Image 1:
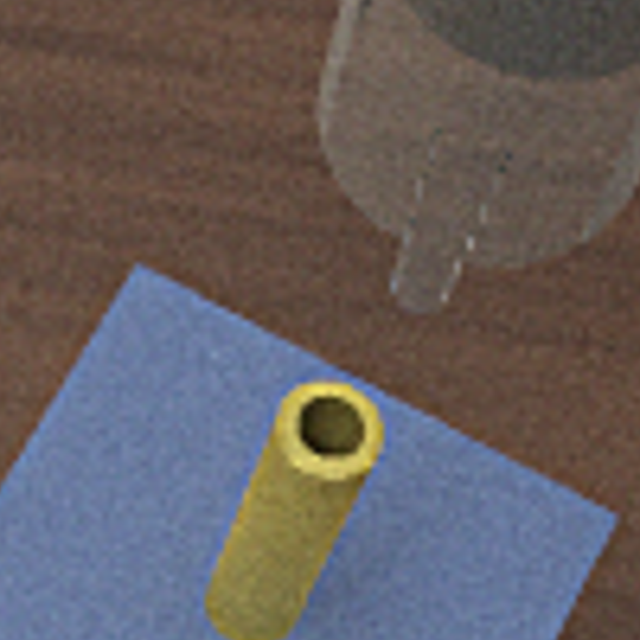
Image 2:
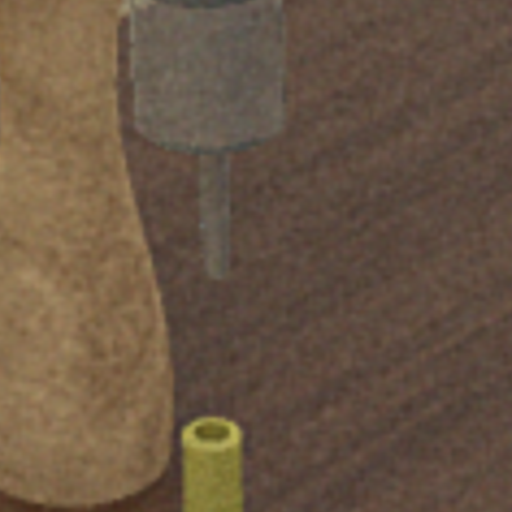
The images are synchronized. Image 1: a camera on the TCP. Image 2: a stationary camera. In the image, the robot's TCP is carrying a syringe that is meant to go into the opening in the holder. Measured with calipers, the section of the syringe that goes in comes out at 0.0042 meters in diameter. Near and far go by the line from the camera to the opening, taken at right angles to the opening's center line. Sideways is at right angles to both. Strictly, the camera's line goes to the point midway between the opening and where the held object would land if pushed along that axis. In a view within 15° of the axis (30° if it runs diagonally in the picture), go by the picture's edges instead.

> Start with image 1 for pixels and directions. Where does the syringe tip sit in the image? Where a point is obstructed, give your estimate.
(420, 288)

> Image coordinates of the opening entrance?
(330, 427)

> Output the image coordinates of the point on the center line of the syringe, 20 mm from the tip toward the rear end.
(479, 124)

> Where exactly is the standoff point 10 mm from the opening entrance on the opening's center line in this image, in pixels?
(358, 364)

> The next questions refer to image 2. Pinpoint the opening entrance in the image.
(212, 432)

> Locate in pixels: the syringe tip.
(218, 271)

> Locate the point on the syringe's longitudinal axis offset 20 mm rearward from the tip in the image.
(211, 121)

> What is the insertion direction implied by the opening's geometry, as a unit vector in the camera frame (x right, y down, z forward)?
[-0.02, 0.80, 0.60]

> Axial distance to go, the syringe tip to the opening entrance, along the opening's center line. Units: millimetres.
21.7 mm

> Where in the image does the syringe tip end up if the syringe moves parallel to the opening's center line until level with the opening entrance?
(220, 427)

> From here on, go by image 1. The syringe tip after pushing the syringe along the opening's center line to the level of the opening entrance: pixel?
(353, 431)
